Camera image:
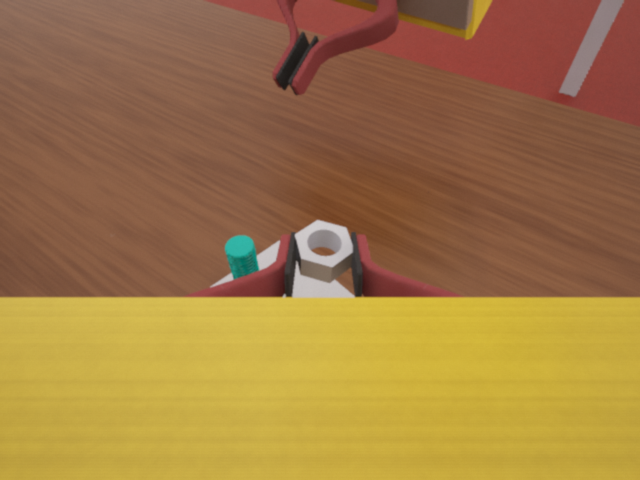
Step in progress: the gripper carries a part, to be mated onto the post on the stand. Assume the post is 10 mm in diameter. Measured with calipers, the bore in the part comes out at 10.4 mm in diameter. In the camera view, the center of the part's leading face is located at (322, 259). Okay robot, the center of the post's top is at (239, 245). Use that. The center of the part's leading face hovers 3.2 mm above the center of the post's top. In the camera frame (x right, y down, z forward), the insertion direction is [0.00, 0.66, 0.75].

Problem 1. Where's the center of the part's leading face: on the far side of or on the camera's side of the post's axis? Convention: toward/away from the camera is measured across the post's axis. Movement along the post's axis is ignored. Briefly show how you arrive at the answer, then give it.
Bottom at (322, 259), post at (239, 245)
Gap along the axis ≈ 3.2 mm
Pushed straight on, it lands at (322, 266)
Its miss has a component of 31.3 px towards the camera
Scale that way ≈ 2.37 px/mm
Offset = 31.3 / 2.37 = 13.2 mm
Final answer: camera's side

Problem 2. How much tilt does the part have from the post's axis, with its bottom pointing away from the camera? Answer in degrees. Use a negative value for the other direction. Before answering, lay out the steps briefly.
Bottom at (322, 259)
10 mm back along its center line: (324, 239)
If it were straight, that would be at (322, 238)
The difference has a component of 0.6 px towards the camera
At about 2.58 px/mm, that's 0.6 / 2.58 = 0.2 mm
Its rear end leans asin(0.2 / 10) = 1° that way, so its bottom points away from the camera
Final answer: +1

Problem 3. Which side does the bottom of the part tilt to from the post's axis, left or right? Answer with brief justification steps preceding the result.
Bottom at (322, 259)
10 mm back along its center line: (324, 239)
If it were straight, that would be at (322, 238)
The difference has a component of 2.3 px right
At about 3.37 px/mm, that's 2.3 / 3.37 = 0.7 mm
Its rear end leans asin(0.7 / 10) = 4° that way, so its bottom points left
Final answer: left
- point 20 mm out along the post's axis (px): (228, 201)
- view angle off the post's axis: 42°
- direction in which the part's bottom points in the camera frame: [-0.07, 0.65, 0.76]
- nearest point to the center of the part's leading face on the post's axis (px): (237, 239)
